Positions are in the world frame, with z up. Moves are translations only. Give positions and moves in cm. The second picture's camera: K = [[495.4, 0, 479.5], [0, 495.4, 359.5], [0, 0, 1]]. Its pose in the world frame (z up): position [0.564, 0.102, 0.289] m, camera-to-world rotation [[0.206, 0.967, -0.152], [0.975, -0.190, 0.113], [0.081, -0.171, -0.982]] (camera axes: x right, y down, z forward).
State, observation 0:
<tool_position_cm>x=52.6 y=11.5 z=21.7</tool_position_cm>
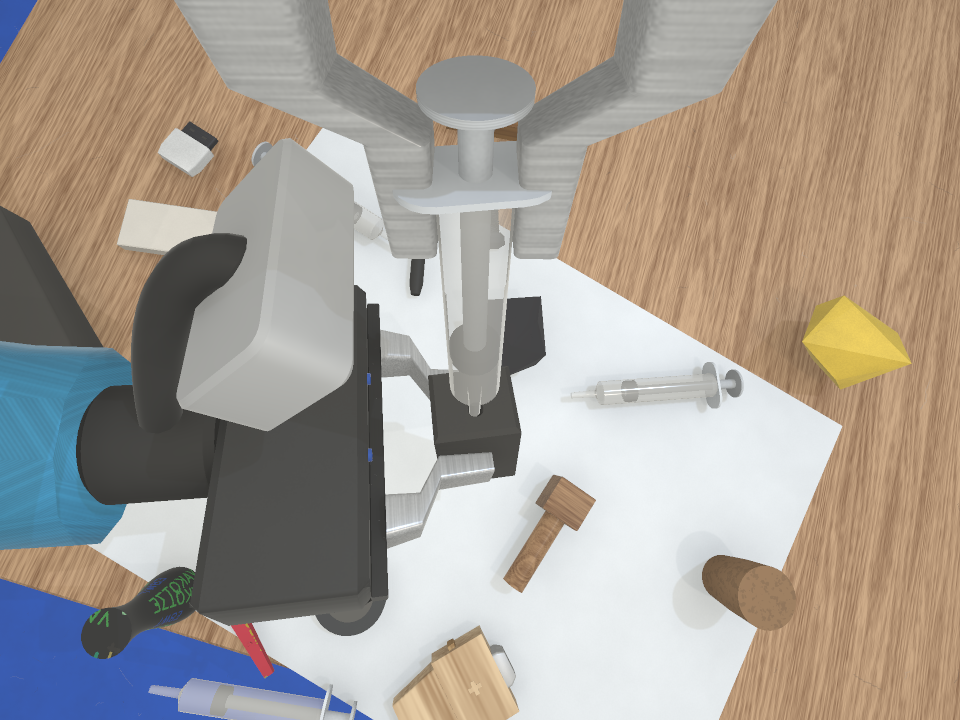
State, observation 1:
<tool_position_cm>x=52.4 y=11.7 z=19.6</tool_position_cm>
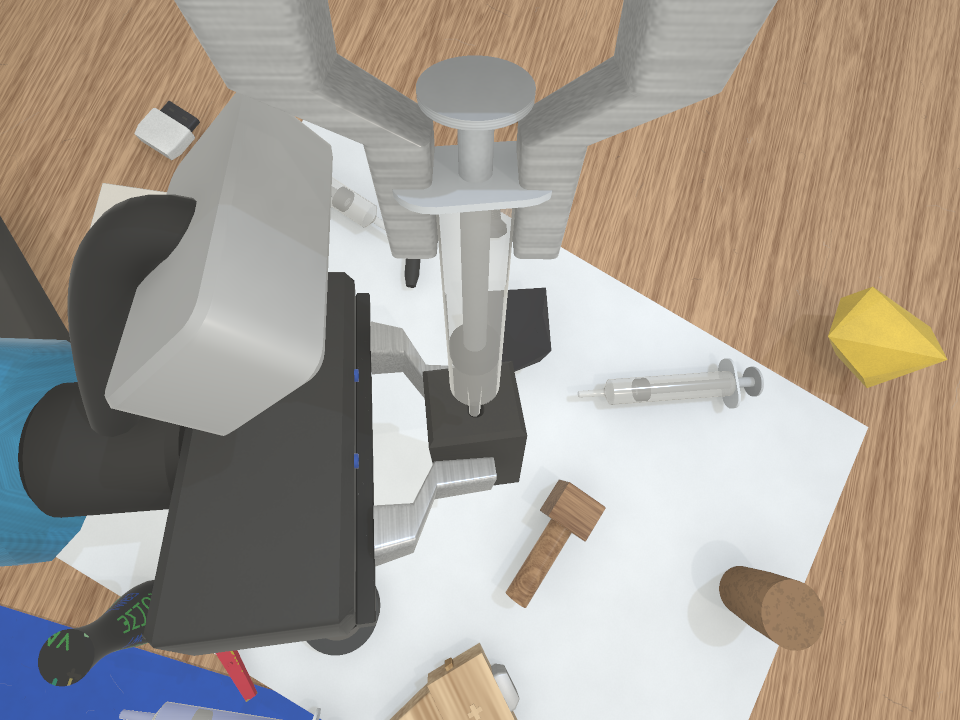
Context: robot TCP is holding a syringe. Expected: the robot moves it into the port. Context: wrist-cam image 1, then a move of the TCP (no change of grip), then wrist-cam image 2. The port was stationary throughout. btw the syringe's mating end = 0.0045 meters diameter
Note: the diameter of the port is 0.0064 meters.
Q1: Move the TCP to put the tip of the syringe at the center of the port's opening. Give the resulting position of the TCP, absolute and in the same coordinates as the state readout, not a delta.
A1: x=52.3 y=11.8 z=18.5

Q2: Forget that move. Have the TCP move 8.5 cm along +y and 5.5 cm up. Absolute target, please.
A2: x=52.4 y=20.2 z=25.1
